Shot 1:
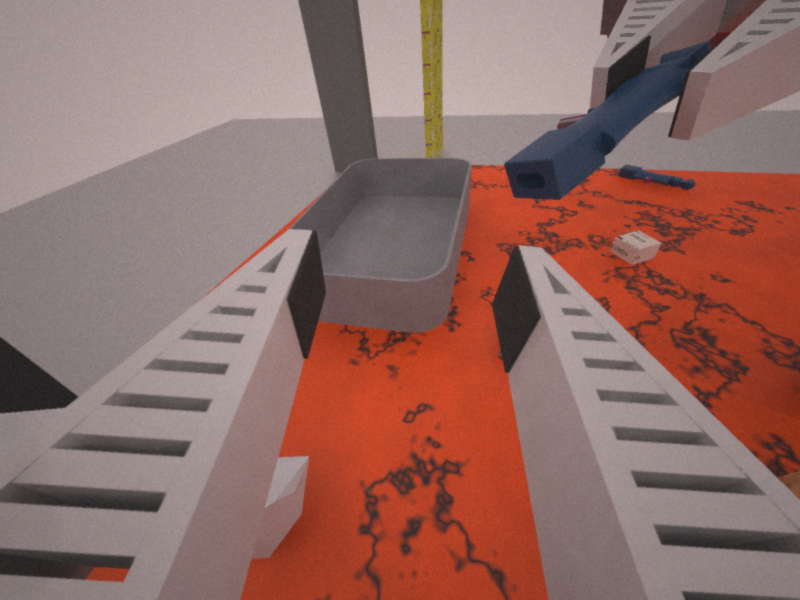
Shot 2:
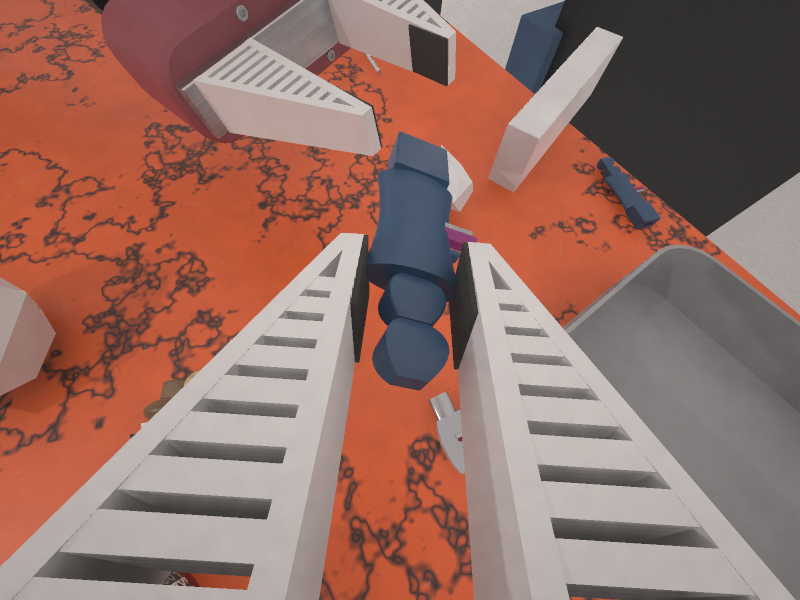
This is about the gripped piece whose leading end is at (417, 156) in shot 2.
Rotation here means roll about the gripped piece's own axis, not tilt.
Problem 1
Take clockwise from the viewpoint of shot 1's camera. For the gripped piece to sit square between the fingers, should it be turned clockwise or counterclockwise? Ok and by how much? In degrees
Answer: clockwise, 17°
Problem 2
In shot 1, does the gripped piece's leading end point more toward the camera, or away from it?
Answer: toward
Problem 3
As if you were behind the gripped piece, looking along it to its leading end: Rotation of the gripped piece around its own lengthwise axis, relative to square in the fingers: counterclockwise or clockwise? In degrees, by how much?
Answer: clockwise, 17°
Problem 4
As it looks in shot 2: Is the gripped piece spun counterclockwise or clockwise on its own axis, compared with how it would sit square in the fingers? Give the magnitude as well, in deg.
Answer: clockwise, 17°
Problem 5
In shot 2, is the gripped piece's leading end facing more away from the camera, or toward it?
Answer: away
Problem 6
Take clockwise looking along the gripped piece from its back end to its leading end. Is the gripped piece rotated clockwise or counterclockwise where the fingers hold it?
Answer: clockwise
